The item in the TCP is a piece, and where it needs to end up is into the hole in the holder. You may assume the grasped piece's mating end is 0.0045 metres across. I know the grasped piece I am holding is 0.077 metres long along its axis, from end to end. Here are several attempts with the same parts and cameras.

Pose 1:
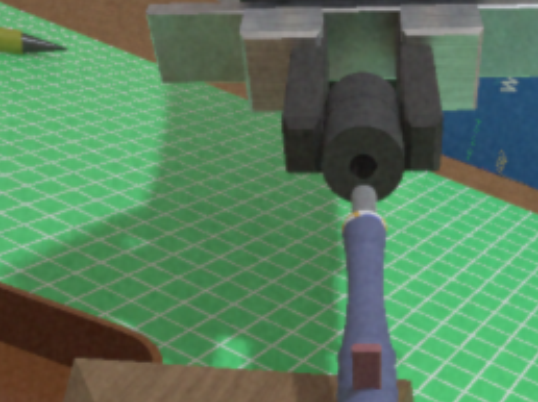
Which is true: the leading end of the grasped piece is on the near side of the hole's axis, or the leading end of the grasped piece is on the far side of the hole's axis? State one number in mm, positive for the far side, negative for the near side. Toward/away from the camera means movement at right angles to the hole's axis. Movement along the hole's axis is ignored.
0.0
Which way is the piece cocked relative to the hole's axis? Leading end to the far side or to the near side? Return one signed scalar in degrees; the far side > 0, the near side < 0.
0
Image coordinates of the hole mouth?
(363, 166)

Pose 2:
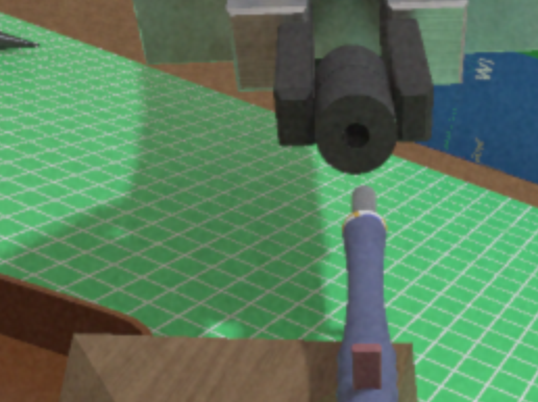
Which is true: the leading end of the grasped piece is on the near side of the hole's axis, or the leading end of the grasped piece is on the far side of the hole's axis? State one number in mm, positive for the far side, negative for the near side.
3.2
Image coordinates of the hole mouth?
(356, 136)

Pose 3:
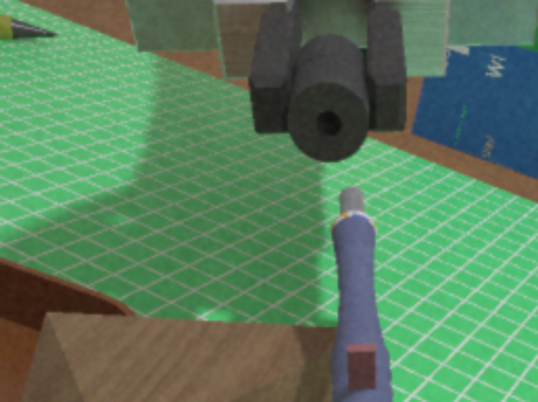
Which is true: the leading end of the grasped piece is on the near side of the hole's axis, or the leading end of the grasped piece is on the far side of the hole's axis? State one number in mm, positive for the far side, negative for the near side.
3.7
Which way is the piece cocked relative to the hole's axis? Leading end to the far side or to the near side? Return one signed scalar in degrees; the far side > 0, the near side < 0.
0
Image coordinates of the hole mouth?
(328, 124)

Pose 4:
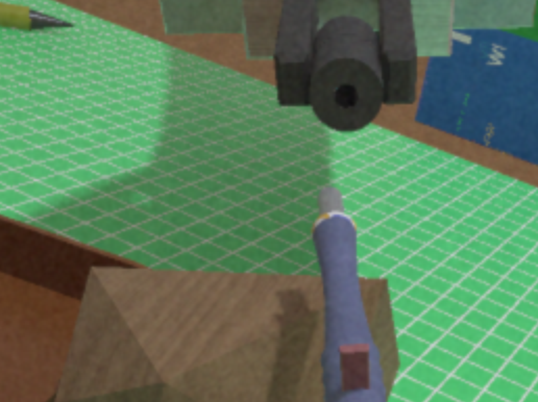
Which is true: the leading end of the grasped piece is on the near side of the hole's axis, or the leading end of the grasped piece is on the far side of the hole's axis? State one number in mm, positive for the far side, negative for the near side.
0.3
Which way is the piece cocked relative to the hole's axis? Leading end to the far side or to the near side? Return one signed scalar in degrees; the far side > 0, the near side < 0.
1
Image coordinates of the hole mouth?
(346, 96)

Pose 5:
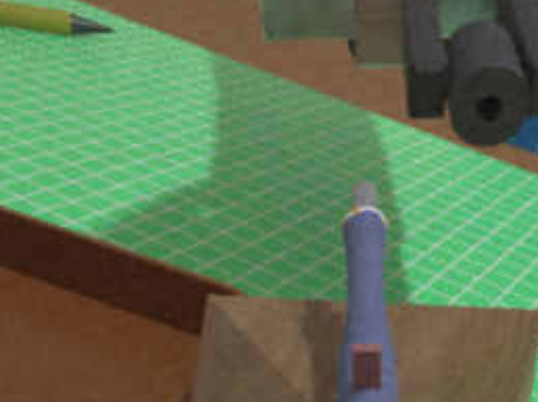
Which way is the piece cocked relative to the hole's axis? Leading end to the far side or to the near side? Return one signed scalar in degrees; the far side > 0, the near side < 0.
-1
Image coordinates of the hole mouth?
(489, 108)

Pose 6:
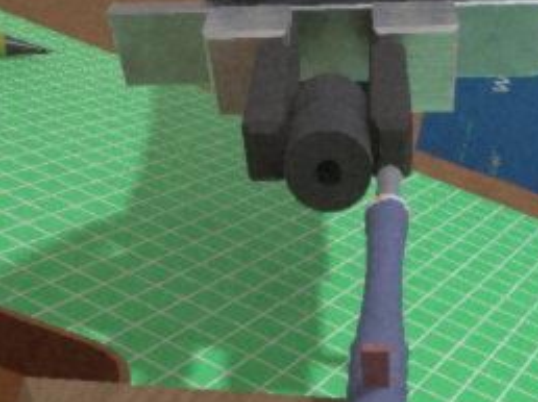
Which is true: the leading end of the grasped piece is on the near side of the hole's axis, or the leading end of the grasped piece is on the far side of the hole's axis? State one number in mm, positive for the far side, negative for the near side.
-0.4
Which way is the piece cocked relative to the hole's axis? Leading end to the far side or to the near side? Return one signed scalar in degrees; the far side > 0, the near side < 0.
-3
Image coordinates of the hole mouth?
(328, 173)

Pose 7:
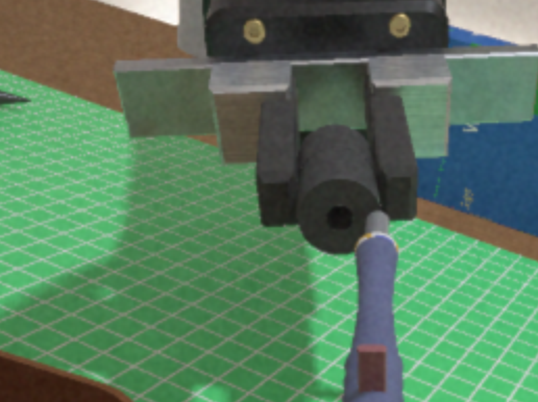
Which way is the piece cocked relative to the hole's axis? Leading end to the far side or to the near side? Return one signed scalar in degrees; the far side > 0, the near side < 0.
3
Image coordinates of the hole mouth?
(339, 218)
